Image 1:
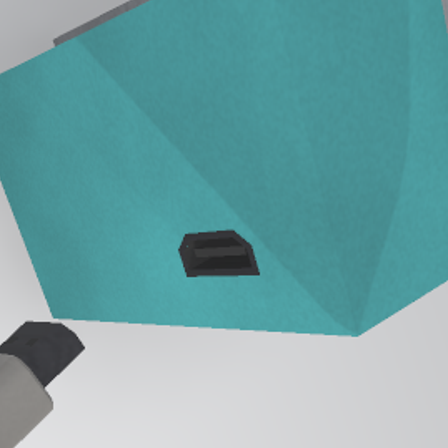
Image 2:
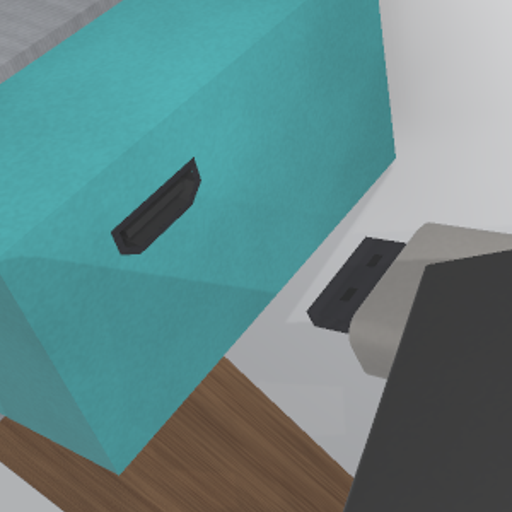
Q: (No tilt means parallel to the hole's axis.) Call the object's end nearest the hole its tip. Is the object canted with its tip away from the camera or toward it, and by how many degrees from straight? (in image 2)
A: Tip away from the camera, 12°
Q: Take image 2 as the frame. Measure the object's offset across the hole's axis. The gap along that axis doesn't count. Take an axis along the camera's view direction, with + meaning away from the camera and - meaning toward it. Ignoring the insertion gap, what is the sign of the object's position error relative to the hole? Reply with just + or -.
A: +
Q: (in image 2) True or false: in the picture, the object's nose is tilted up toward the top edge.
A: False
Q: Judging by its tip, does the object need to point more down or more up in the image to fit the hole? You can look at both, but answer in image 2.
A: up
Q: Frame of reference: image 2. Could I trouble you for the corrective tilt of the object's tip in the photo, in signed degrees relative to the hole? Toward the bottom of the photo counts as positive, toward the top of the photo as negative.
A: -9°
